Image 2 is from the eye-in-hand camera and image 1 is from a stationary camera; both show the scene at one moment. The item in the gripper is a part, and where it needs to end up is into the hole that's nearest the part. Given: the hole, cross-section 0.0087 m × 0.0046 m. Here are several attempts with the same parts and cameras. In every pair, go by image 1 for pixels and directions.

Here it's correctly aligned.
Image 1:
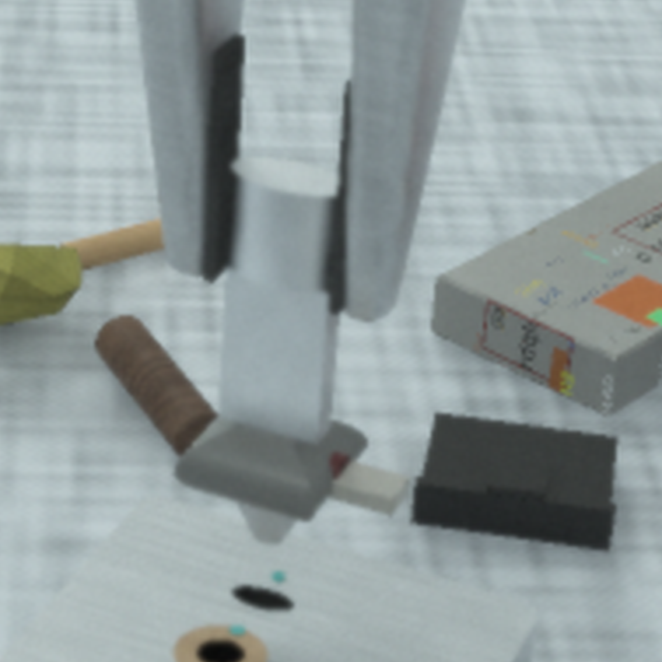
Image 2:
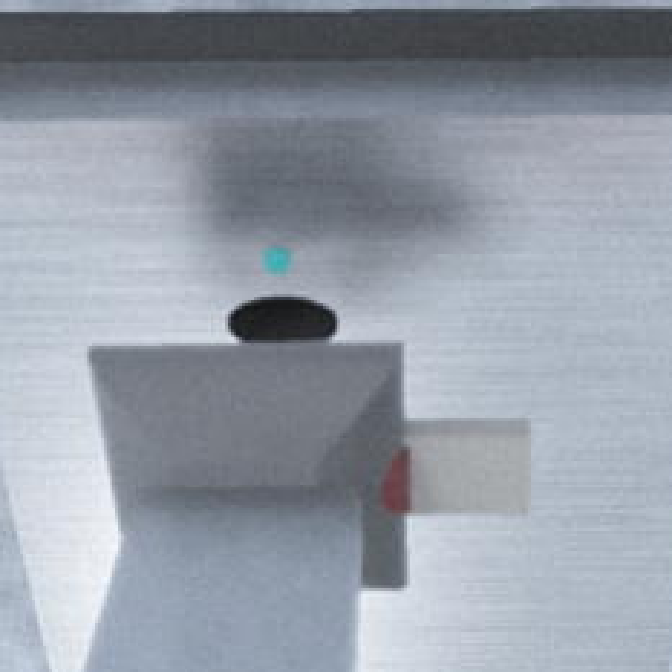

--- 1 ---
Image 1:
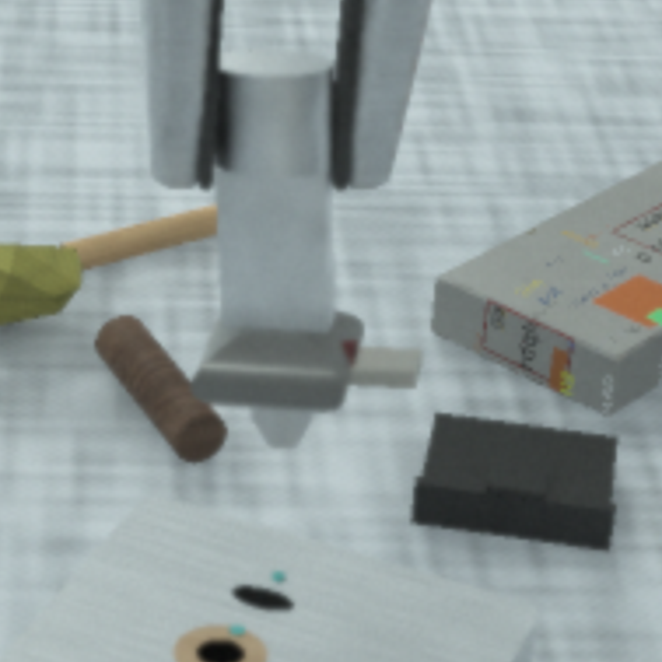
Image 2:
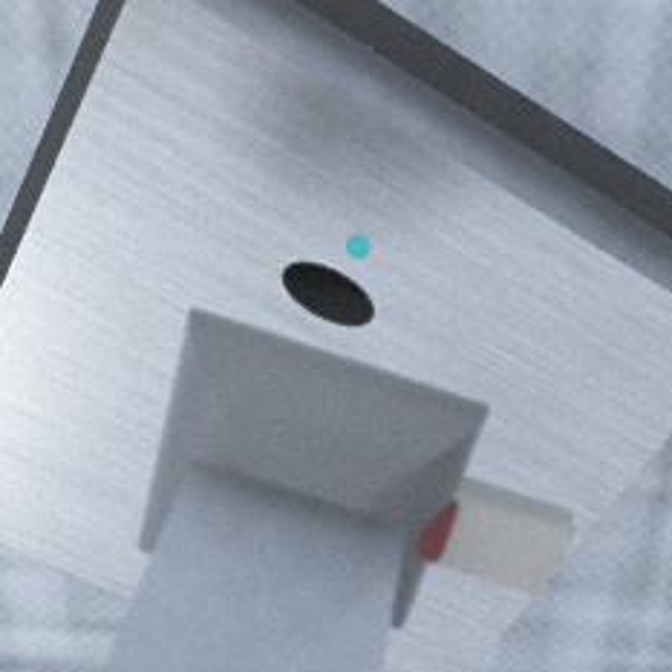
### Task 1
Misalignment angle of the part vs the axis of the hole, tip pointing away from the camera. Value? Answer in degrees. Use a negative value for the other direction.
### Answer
-2
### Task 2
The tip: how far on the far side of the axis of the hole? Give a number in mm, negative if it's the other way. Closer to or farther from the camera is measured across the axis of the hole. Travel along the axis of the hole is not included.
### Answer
+3
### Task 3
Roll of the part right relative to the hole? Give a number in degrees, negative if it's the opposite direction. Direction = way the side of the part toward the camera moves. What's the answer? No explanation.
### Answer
+14
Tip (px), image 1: (282, 445)
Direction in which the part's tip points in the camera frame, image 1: [0.02, 0.86, 0.51]

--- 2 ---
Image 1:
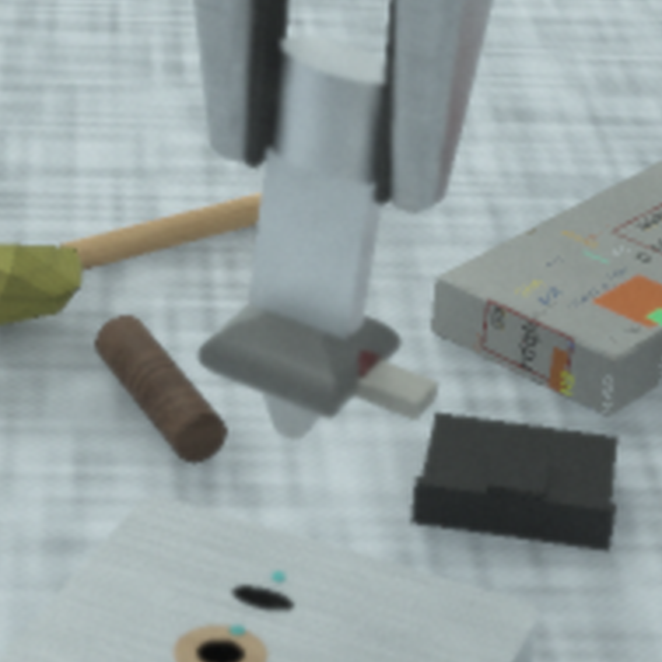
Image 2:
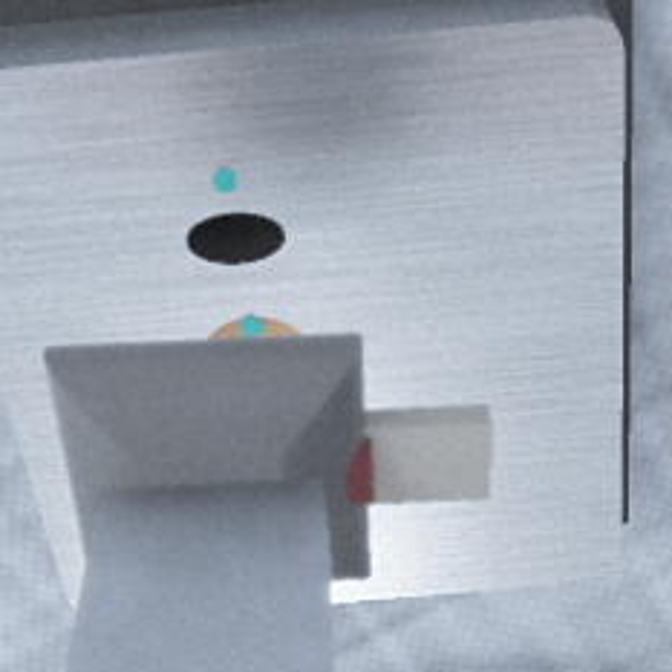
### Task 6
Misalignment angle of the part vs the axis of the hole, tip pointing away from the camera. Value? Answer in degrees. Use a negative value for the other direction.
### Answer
+3
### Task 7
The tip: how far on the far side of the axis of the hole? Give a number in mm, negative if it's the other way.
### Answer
-1
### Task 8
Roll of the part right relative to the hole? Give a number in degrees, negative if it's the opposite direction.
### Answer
-4
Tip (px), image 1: (288, 432)
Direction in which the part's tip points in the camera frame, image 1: [-0.12, 0.81, 0.57]

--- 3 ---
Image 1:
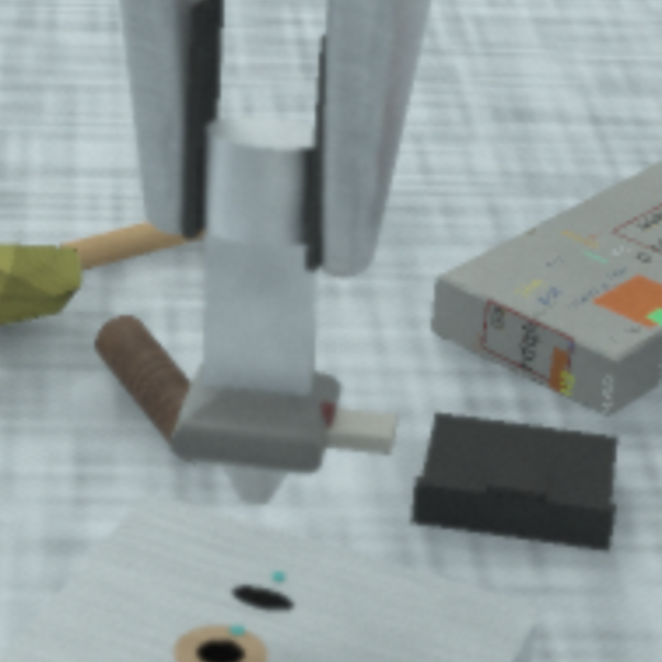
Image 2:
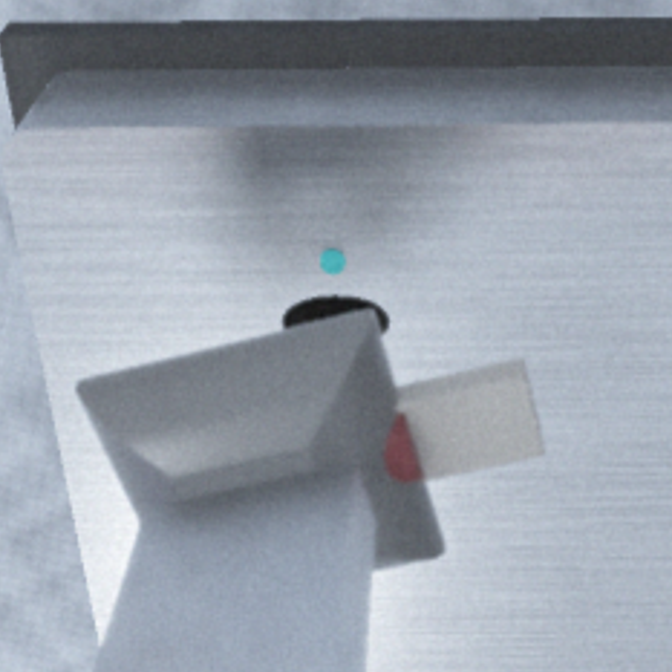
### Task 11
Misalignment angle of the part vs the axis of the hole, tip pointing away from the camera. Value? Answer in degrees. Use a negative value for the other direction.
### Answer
0
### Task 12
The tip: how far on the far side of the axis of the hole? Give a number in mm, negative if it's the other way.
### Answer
+3
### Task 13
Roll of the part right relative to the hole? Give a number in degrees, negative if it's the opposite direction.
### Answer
+14
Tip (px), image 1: (254, 499)
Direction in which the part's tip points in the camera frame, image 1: [-0.04, 0.84, 0.53]
